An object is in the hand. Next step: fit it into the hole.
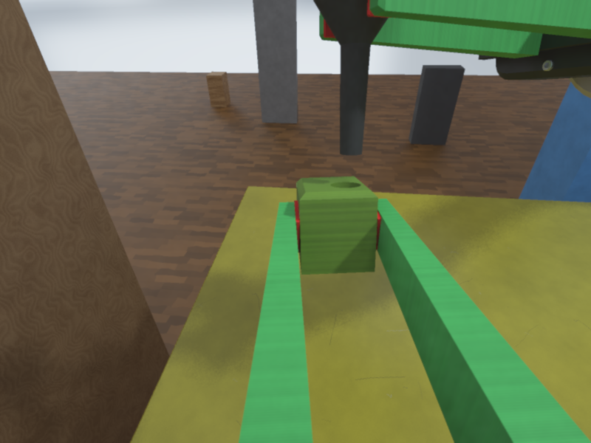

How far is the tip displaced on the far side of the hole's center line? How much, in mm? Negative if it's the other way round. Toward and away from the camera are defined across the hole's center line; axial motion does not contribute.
1

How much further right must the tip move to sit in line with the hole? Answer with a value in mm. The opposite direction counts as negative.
-2

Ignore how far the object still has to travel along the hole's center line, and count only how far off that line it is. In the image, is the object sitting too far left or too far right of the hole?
Right

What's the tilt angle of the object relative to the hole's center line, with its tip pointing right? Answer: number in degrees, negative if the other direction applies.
-1.2

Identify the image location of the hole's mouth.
(345, 184)

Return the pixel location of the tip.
(350, 153)

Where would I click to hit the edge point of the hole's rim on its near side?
(345, 187)

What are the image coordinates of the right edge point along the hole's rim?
(360, 184)

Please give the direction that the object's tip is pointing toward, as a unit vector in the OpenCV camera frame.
[0.01, 0.94, 0.34]

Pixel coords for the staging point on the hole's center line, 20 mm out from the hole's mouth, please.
(346, 133)

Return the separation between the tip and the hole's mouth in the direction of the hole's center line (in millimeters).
12 mm

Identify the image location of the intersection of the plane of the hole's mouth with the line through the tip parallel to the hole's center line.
(350, 184)

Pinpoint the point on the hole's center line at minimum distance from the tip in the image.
(346, 154)

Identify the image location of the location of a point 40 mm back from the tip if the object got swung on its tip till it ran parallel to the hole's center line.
(353, 39)
